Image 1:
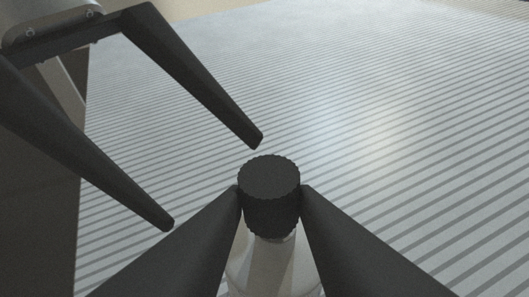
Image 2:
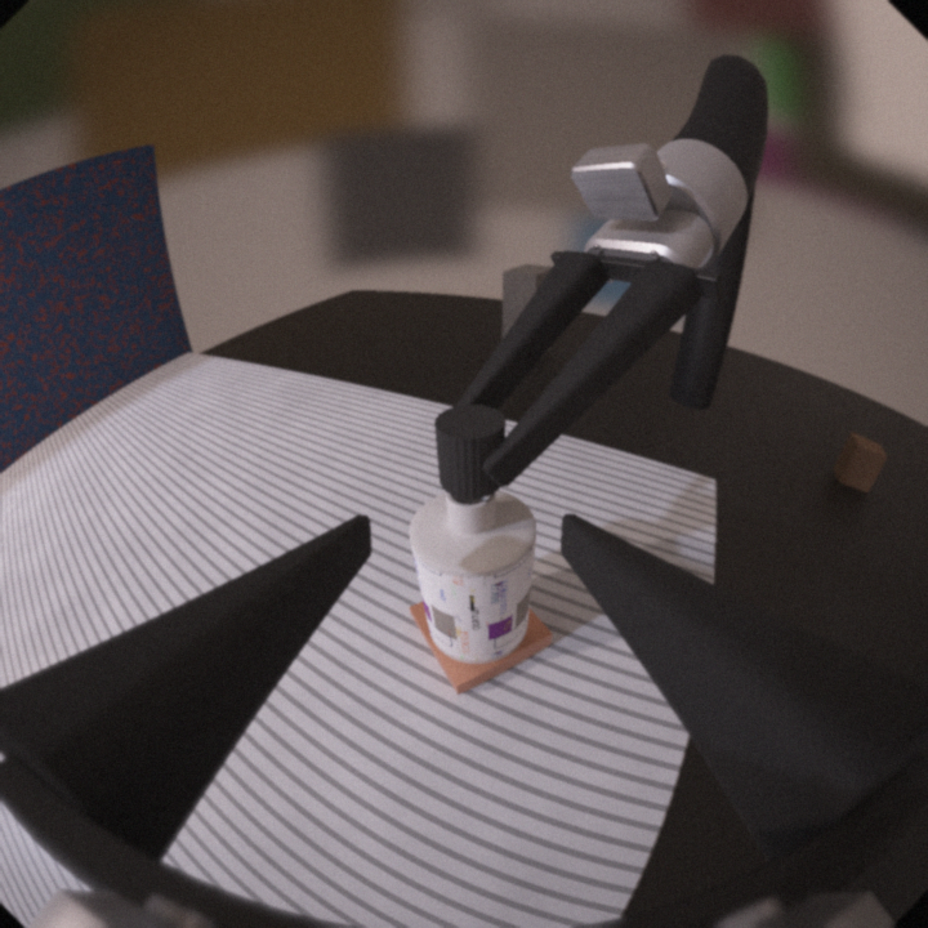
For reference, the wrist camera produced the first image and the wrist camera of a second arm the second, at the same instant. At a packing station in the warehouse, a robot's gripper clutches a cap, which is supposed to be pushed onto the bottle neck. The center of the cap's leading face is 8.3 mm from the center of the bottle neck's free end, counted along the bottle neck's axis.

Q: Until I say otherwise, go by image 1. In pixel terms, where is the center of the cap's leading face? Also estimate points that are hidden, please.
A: (271, 214)
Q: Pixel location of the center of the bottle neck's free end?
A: (275, 224)
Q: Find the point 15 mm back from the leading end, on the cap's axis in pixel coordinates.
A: (270, 194)
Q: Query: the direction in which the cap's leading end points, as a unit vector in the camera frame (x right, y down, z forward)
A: [0.06, 0.77, 0.64]
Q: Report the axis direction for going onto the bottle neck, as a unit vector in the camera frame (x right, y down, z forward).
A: [0.02, 0.76, 0.64]
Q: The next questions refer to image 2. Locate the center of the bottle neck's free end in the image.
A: (470, 492)
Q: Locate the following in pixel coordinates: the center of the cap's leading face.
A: (471, 478)
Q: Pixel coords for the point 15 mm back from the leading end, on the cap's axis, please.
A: (470, 448)
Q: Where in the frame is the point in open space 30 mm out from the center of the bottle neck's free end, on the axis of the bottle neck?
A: (466, 431)
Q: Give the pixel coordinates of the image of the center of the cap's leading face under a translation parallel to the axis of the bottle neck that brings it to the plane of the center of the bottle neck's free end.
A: (472, 494)
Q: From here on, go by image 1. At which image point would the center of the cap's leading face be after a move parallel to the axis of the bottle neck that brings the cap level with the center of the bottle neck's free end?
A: (271, 224)
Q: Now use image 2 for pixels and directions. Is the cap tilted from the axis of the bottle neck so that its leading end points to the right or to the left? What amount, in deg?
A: 1.4° left
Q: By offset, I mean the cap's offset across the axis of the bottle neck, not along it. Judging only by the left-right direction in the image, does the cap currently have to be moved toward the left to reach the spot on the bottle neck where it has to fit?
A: Yes
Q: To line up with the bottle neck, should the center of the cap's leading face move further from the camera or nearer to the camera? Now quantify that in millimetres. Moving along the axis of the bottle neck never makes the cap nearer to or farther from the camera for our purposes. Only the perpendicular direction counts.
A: 1.6 mm further
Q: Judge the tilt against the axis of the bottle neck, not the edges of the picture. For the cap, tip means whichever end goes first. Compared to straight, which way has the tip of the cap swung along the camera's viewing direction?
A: Away from the camera
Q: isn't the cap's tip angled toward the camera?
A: no
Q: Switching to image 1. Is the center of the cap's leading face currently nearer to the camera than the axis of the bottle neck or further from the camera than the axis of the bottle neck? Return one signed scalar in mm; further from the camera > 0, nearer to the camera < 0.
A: 0.1
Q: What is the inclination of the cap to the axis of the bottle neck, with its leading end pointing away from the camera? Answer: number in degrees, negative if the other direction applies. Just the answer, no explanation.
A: -0.1
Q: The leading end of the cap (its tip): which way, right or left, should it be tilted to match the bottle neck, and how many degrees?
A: Left, 2.7°
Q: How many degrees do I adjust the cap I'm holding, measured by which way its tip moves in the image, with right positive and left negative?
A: -2.7°
